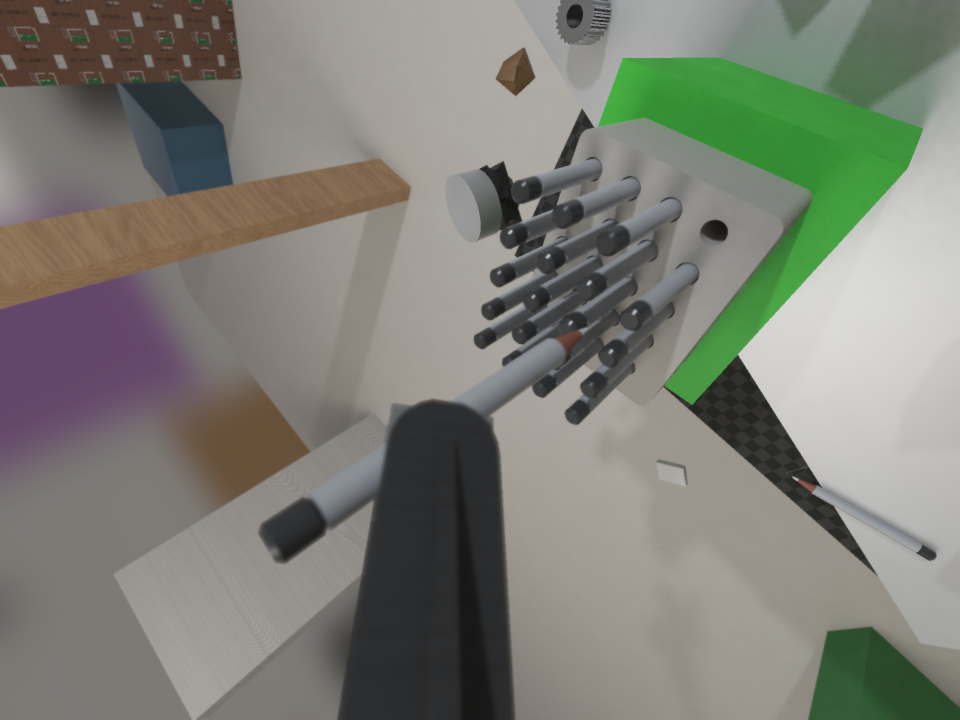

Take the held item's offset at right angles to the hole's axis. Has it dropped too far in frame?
Yes
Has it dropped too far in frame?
Yes
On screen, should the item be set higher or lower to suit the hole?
higher
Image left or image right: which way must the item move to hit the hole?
Image right
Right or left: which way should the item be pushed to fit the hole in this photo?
It should be pushed to the right.
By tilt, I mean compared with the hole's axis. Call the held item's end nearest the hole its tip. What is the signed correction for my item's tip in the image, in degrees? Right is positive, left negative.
-2.7°
